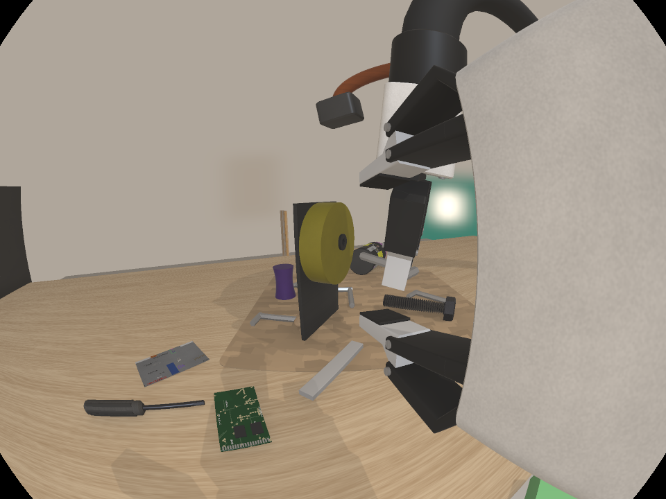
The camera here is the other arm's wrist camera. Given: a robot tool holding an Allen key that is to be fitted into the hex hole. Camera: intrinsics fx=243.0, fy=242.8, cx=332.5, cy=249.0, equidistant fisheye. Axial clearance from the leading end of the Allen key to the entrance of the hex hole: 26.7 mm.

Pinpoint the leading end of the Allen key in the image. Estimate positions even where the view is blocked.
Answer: [361, 255]
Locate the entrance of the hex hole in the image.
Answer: [343, 242]
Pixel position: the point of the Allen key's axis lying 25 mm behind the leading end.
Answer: [377, 260]
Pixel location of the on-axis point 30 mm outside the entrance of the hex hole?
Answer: [367, 243]
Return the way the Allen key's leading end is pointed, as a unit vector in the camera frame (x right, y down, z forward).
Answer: [-0.60, -0.20, 0.78]
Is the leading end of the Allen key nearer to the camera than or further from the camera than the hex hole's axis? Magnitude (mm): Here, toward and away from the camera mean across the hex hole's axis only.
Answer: Unclear from this view: somewhere between 16 mm nearer and 3 mm nearer. A closer look or another angle would help.
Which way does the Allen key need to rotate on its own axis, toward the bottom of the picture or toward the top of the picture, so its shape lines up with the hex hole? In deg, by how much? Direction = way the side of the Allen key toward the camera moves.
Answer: Hard to tell from this view: probably between 39 degrees up and 20 degrees down. I'd look again from closer, or from another side.
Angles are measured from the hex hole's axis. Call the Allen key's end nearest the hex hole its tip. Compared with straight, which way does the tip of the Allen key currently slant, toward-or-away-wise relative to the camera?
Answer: Away from the camera
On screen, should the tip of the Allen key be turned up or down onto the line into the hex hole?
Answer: down
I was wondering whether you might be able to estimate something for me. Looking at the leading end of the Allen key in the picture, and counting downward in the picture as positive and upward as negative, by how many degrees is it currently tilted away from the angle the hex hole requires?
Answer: -9°
